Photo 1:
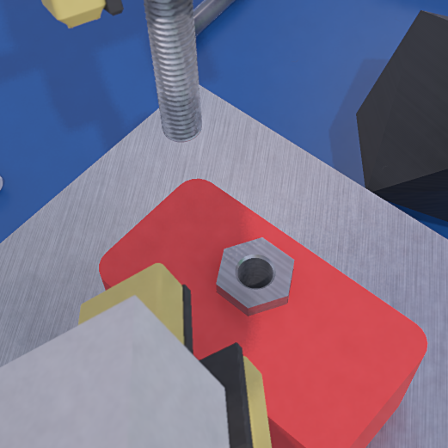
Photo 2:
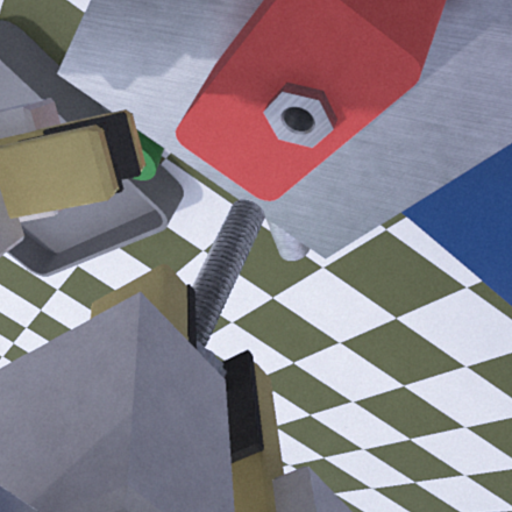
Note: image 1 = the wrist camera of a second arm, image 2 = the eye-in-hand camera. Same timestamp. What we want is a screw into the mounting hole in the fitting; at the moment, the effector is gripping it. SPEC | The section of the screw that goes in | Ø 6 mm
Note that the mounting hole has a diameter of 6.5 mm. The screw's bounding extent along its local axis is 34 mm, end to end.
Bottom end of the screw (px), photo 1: [182, 127]
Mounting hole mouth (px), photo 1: [255, 271]
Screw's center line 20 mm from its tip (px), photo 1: [170, 20]
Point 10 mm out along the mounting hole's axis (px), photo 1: [255, 242]
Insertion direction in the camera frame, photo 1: [0.08, 0.52, 0.85]
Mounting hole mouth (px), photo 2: [297, 120]
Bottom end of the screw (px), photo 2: [248, 211]
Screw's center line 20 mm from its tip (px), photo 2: [203, 306]
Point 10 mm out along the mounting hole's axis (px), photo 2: [282, 153]
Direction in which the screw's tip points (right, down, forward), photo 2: [0.39, -0.75, 0.53]
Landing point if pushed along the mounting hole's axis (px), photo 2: [311, 78]
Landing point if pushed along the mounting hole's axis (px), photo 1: [196, 253]

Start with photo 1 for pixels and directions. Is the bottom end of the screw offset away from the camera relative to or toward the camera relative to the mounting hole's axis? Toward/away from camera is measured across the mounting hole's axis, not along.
Away

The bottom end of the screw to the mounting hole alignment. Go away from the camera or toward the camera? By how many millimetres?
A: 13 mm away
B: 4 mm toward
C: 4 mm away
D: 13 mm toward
B

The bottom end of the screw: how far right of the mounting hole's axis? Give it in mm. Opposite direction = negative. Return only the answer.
-11

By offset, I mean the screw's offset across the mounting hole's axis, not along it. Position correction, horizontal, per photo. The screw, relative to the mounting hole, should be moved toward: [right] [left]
Right
